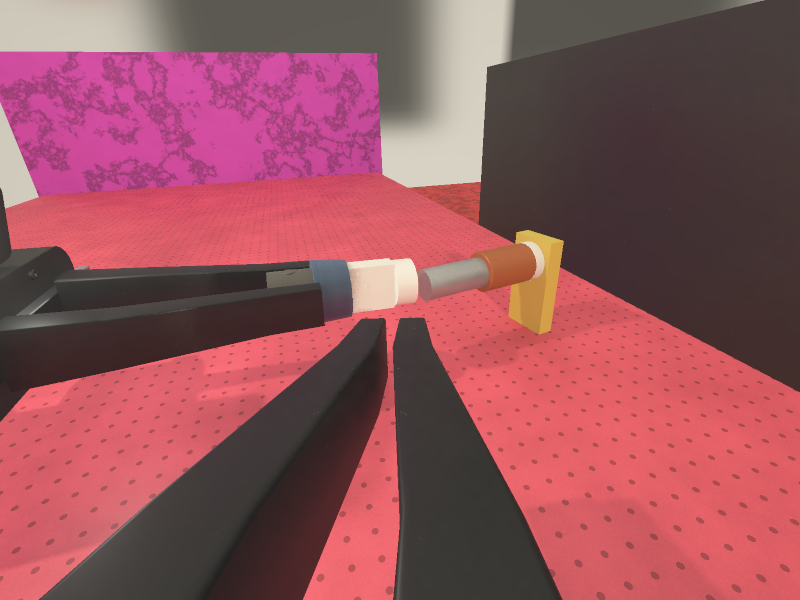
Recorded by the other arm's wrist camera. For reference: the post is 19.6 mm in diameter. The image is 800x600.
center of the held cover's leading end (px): (411, 280)
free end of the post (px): (423, 285)
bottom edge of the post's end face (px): (426, 301)
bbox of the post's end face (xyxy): [415, 269, 431, 301]
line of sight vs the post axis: 63°
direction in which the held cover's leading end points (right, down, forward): [0.96, -0.12, 0.27]
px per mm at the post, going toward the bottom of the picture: 1.7
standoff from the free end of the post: 10.4 mm
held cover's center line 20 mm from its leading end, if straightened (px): (379, 287)
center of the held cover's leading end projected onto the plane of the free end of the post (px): (426, 277)
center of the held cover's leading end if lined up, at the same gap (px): (408, 288)
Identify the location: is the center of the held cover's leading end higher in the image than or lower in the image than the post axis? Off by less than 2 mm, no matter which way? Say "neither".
higher
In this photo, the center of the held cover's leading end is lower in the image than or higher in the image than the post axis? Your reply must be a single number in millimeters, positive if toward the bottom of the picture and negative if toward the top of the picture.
-4.3
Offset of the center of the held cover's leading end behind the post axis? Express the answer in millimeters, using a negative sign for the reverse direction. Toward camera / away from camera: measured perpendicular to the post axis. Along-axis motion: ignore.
-6.5
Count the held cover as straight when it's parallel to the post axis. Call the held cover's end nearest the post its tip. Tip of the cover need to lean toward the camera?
No
